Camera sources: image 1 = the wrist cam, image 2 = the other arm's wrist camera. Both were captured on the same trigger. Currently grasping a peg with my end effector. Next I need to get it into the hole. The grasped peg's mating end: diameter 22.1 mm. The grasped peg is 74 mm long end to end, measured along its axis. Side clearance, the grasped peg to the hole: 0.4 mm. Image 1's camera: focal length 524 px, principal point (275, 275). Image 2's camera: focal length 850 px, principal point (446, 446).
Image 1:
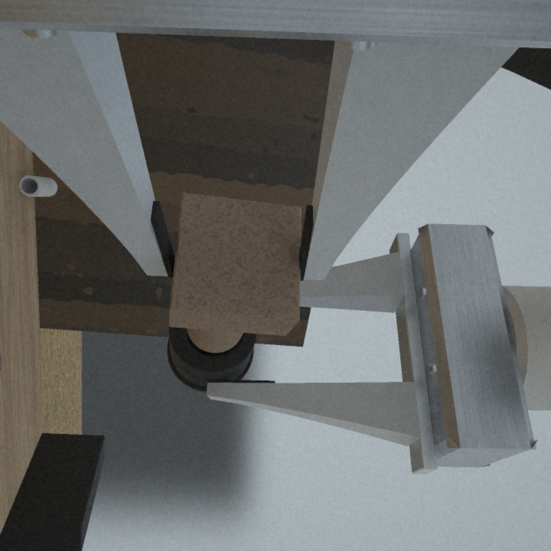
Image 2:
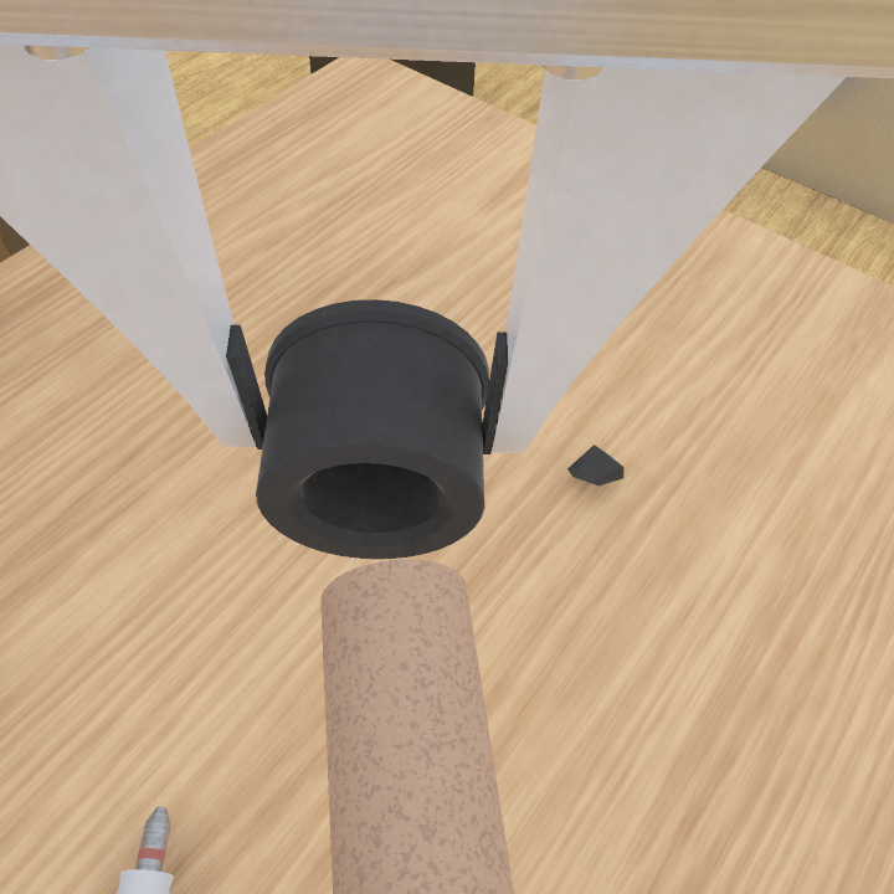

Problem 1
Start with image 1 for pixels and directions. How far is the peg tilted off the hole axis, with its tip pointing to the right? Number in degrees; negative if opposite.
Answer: -3
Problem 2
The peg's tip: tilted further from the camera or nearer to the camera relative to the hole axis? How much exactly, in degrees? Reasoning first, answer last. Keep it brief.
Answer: If it were straight, the peg would be seen about 22° from end-on
It's seen about 15° from end-on
Its back end leans 22 - 15 = 7° nearer to the camera, so its tip points further from the camera
Final answer: Further, 7 degrees
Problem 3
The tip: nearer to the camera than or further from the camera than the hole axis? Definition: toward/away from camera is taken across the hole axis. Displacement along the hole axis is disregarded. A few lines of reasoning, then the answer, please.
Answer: Image 1: tip at (215, 324), hole at (213, 329)
Image 2: tip at (394, 595), hole at (371, 508)
Let g be the gap along the axis, d the offset away from image 1's camera, and s the offset to the right in image 1
s ≈ 0.5 mm
In image 1 it looks 1.6 mm out along the axis: 0.36 g + 0.93 d = 1.6
In image 2 it looks 13.0 mm out along the axis: 0.86 g - 0.5 s = 13.0
Solving: g = 15.4 mm, d = -4.2 mm
Final answer: Nearer
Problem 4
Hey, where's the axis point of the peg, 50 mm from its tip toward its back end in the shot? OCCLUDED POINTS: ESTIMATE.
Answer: (229, 283)
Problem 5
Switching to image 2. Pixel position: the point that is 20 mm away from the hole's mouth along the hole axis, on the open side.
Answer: (364, 624)
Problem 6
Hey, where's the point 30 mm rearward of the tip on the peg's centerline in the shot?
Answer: (414, 802)
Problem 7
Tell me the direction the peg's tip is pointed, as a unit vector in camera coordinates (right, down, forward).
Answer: [-0.13, -0.80, 0.59]
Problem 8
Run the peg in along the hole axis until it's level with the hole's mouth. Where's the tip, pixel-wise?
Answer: (397, 508)
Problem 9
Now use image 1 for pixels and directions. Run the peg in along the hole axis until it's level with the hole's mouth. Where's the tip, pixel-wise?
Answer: (213, 338)
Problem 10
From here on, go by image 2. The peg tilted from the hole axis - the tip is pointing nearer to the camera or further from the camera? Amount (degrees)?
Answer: Further, 3 degrees
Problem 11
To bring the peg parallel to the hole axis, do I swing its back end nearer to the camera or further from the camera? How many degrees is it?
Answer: Further, 3 degrees
